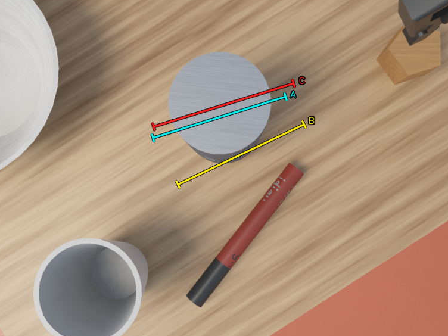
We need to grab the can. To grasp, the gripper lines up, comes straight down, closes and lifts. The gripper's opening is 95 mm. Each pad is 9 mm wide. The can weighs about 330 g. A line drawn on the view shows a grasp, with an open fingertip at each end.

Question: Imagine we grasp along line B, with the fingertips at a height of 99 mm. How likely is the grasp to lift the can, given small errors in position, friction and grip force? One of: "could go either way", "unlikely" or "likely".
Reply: unlikely
